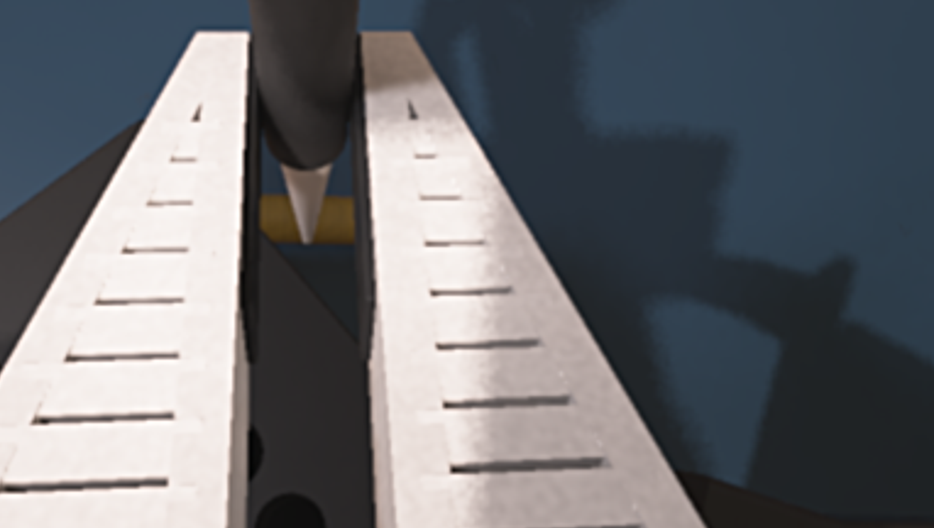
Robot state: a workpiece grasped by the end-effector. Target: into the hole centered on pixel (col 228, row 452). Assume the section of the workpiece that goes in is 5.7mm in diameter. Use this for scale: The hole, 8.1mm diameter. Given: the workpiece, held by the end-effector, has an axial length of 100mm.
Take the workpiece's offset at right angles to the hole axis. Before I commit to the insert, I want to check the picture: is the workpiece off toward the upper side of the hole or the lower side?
It's off toward the upper side in the picture.
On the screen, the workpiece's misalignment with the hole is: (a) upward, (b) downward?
(a) upward
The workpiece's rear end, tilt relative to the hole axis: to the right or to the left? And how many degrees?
Right, 2.0°
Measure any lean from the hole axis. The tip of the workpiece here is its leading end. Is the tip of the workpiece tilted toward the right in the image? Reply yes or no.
no
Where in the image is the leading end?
[307, 238]
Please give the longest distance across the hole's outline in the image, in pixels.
75 px
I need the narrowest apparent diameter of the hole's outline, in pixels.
69 px
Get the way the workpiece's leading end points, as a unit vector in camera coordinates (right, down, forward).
[-0.08, 0.36, 0.93]
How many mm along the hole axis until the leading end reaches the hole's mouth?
Can't tell exactly from nearly end-on: about 0 to 14 mm. A side view would settle it.
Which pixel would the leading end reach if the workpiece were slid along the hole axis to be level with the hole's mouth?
[308, 243]
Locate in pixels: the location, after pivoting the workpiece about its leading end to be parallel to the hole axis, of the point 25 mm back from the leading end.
[297, 170]
